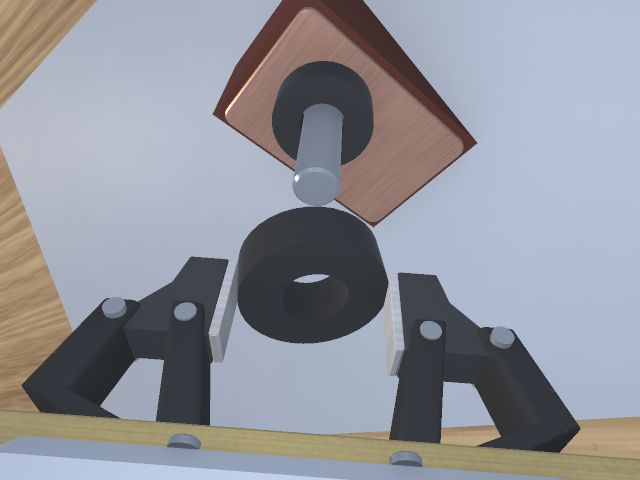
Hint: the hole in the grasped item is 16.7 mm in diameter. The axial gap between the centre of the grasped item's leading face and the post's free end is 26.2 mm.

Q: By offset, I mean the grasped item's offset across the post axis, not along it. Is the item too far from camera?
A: Yes
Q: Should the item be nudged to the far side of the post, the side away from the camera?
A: No
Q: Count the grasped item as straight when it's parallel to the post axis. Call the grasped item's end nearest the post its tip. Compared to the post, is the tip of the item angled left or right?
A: Left.
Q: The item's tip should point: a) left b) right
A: b
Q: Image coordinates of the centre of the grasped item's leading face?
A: (309, 261)
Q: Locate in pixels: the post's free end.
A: (315, 189)
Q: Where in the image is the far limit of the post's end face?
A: (314, 205)
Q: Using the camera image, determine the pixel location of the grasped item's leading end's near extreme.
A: (314, 205)
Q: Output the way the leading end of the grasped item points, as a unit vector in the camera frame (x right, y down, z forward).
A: [-0.11, -0.67, 0.74]
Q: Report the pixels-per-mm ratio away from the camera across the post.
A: 2.7
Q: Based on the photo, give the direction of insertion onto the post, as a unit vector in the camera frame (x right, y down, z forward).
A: [0.05, -0.67, 0.74]
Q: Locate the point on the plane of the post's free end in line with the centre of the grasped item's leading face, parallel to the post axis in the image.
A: (315, 200)
